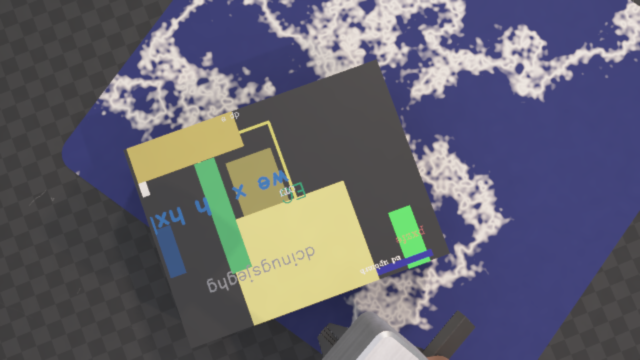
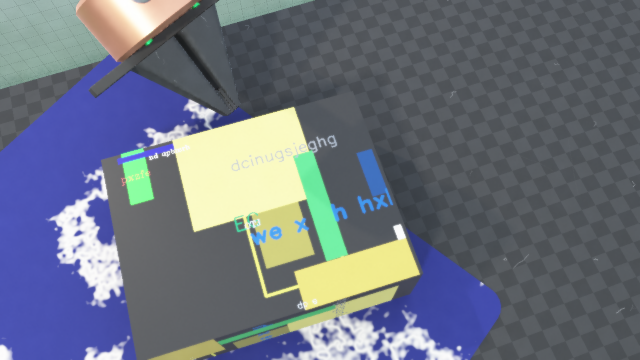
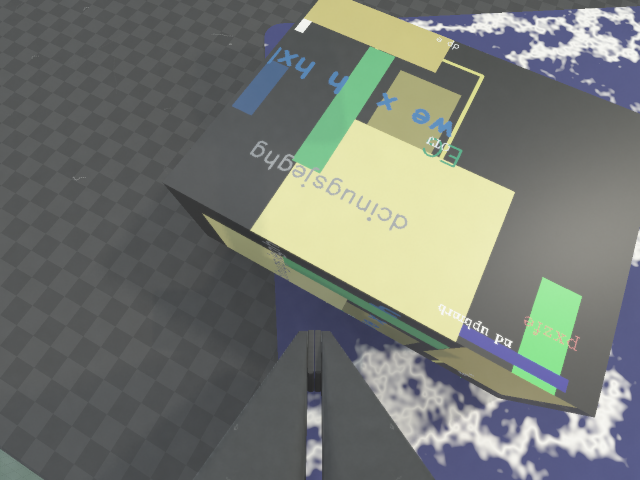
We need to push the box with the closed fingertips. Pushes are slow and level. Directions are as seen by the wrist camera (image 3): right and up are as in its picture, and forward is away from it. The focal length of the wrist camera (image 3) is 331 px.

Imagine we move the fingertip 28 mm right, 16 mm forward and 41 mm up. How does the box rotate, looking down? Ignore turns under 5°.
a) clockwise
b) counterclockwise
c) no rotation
c
